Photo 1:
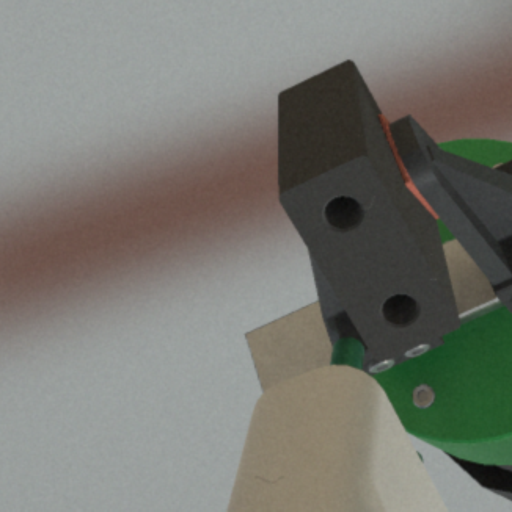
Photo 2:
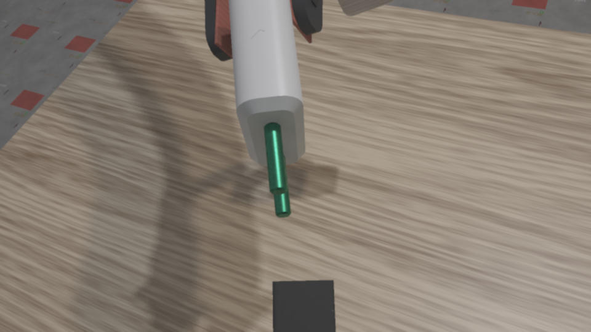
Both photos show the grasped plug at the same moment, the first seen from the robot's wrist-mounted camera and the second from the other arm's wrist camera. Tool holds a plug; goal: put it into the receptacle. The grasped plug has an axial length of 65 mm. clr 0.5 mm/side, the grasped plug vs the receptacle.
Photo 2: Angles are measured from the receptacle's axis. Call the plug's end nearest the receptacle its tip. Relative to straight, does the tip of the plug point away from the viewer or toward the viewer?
toward
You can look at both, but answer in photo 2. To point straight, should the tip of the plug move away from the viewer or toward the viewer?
away
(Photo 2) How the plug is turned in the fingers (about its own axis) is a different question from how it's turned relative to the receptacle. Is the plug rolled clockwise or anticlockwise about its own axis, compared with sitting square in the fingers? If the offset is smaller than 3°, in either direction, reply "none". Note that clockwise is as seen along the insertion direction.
anticlockwise
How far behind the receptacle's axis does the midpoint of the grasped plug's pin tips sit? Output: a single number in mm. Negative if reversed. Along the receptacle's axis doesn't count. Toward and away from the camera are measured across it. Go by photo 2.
-9
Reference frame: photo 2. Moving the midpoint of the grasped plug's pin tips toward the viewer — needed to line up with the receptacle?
no
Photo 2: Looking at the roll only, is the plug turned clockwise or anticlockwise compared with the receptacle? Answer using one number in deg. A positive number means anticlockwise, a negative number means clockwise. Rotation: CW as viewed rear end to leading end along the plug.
-1
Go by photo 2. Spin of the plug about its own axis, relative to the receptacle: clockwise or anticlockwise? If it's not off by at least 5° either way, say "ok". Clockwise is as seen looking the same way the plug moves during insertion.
ok
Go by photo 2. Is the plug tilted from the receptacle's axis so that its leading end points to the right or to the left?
right
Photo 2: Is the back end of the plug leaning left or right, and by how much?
Left, 5°
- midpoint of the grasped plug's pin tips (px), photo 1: [378, 404]
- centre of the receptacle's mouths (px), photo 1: [372, 263]
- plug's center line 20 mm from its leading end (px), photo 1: [369, 498]
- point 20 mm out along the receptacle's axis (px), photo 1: [382, 342]
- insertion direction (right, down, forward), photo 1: [-0.06, -0.40, 0.91]
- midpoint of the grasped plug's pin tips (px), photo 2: [281, 204]
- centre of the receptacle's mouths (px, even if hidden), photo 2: [303, 283]
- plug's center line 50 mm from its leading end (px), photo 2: [265, 46]
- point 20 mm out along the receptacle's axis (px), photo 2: [301, 209]
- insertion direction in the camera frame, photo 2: [0.02, 0.96, -0.28]
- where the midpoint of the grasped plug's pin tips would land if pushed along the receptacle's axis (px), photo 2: [282, 282]
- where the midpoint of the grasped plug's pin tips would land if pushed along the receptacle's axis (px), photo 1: [368, 323]
